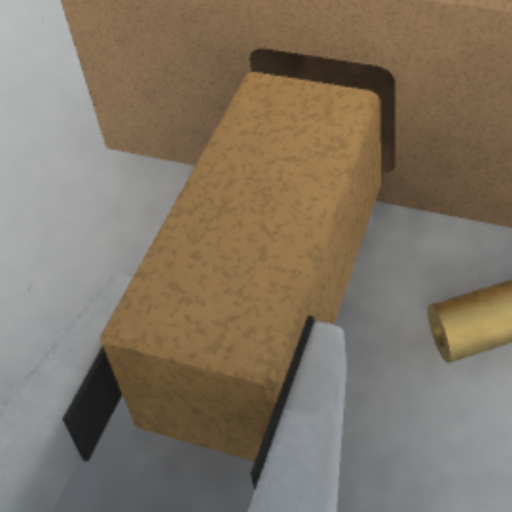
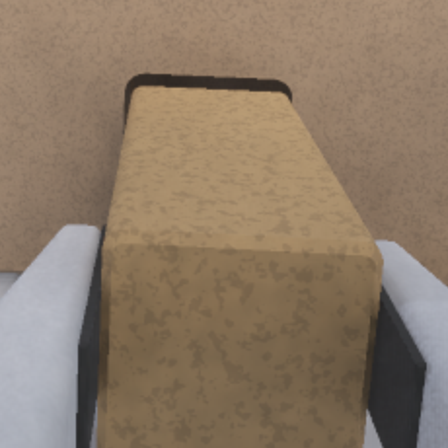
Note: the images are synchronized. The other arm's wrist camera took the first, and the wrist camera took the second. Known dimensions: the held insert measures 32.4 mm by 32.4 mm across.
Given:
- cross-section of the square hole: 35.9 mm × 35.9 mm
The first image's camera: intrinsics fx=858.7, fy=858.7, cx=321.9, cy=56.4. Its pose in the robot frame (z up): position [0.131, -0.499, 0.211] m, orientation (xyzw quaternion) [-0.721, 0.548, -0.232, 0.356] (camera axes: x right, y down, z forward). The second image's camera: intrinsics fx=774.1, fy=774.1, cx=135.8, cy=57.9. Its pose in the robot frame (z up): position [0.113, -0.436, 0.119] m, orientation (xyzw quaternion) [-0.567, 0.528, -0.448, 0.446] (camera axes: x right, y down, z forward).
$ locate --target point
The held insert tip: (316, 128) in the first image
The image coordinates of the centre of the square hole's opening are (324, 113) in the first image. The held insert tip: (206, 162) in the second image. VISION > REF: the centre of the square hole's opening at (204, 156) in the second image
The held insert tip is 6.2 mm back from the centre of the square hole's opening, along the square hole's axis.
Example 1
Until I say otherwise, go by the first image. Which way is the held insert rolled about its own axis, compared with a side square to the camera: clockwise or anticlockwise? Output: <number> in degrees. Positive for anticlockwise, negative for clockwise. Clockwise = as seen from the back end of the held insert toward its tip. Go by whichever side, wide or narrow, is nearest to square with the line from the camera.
+20

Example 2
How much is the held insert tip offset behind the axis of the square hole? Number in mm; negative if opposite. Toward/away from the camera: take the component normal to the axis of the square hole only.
-1
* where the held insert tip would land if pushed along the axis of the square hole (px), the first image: (323, 110)
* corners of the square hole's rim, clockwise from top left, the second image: (125, 72), (294, 80), (281, 238), (119, 229)
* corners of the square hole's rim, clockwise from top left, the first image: (247, 45), (395, 68), (395, 176), (262, 151)
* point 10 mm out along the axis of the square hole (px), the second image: (207, 172)
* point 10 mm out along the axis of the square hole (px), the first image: (311, 141)
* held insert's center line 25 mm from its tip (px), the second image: (212, 209)
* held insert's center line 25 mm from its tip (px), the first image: (282, 206)
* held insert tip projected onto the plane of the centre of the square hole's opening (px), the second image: (204, 153)

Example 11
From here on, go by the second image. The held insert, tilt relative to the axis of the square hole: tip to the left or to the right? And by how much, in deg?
0°

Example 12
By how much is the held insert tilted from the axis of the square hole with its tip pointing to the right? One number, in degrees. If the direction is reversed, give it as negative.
0
